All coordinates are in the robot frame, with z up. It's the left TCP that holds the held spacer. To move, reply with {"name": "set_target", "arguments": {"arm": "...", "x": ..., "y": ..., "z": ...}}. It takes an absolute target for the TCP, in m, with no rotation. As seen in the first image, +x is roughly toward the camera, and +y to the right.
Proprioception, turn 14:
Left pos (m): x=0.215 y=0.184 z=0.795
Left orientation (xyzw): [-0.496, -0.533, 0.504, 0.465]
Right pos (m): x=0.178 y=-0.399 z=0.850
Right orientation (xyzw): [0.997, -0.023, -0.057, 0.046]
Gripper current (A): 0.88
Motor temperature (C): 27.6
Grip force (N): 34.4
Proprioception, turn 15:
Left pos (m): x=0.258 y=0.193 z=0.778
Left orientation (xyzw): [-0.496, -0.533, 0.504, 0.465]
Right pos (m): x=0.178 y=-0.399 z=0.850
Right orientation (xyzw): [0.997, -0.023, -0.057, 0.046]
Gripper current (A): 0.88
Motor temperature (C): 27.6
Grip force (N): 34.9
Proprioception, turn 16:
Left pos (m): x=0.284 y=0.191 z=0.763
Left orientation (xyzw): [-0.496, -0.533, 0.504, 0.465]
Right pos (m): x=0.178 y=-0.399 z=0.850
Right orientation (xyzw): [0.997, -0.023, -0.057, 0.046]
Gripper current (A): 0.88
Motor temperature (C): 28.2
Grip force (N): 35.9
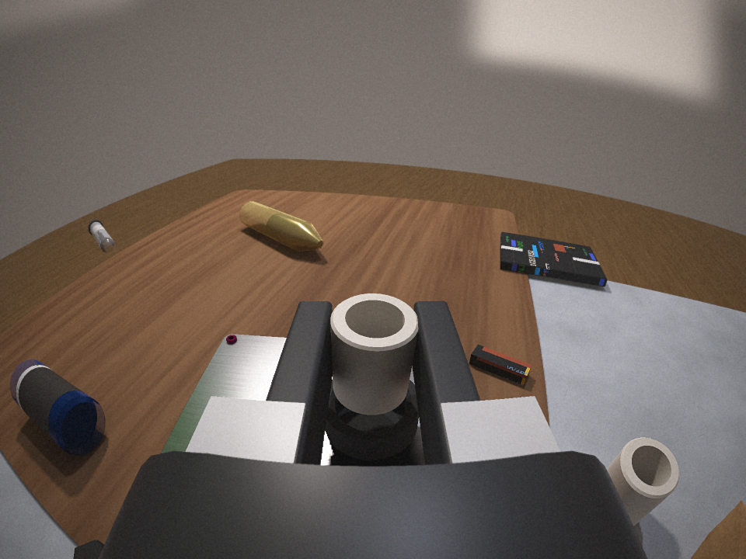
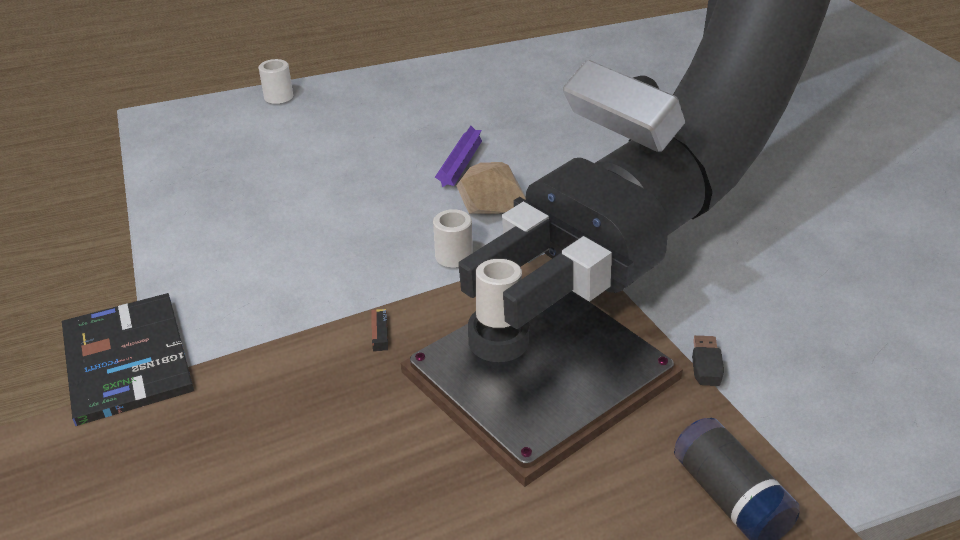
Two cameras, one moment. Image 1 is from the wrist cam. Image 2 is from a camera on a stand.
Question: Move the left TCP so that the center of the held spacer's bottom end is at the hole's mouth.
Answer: {"name": "set_target", "arguments": {"arm": "left", "x": 0.284, "y": 0.191, "z": 0.756}}
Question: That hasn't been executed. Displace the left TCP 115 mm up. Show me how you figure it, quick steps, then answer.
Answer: Now at x=0.284 y=0.191 z=0.763
Move by x=0.000 y=0.000 z=0.115
x: 0.284 + 0.000 = 0.284
y: 0.191 + 0.000 = 0.191
z: 0.763 + 0.115 = 0.878
Answer: {"name": "set_target", "arguments": {"arm": "left", "x": 0.284, "y": 0.191, "z": 0.878}}
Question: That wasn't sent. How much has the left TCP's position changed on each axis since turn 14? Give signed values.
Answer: x=0.069 y=0.007 z=-0.032
